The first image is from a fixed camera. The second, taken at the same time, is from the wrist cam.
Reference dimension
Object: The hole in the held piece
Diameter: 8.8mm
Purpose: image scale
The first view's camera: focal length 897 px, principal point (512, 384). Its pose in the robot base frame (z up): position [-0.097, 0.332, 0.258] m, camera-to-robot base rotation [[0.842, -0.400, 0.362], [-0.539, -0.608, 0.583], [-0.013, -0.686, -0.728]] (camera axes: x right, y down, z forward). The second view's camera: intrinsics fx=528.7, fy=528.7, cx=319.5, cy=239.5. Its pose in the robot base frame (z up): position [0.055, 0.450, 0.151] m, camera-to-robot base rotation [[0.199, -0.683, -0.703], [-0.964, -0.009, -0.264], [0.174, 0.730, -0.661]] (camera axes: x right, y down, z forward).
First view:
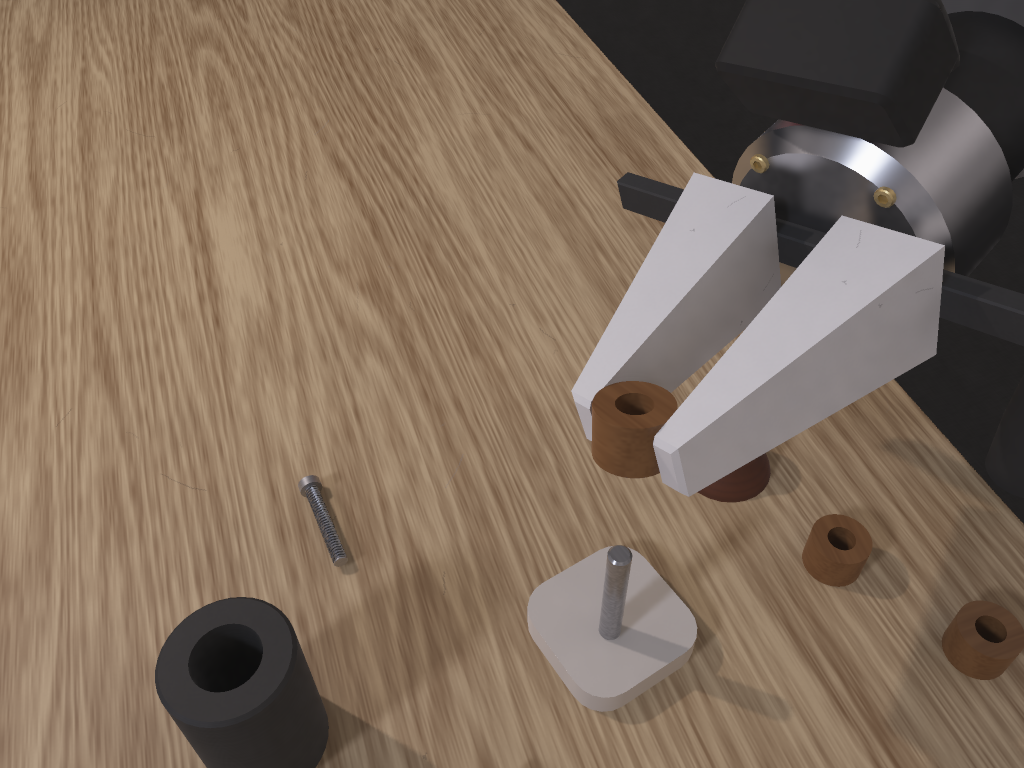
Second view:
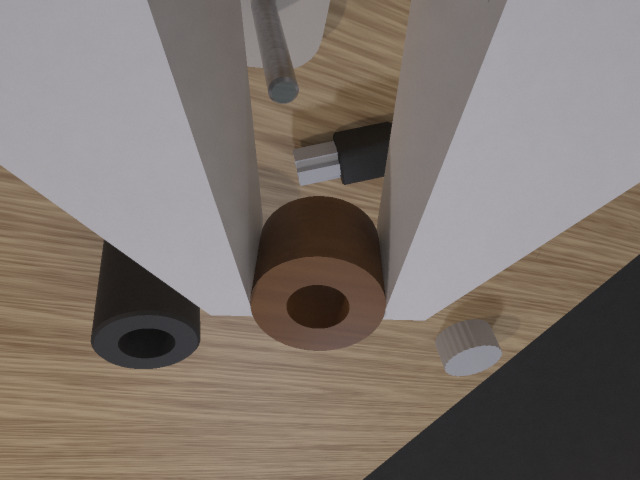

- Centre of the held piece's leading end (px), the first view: (632, 453)
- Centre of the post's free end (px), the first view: (620, 553)
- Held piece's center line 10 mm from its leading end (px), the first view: (634, 418)
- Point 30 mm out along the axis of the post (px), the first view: (629, 485)
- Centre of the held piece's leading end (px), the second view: (319, 243)
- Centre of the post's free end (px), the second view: (283, 92)
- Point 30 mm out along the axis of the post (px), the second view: (306, 186)
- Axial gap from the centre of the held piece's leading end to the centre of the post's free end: 43.1 mm
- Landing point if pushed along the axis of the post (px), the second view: (284, 94)
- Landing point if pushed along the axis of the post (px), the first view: (618, 555)
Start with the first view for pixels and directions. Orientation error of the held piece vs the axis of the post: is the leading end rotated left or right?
Right
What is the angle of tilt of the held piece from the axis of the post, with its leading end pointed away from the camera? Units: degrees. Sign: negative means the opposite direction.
-13
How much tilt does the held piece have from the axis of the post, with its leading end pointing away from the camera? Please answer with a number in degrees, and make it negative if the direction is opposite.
-13
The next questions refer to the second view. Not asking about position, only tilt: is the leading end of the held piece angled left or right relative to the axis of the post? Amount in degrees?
Right, 9°
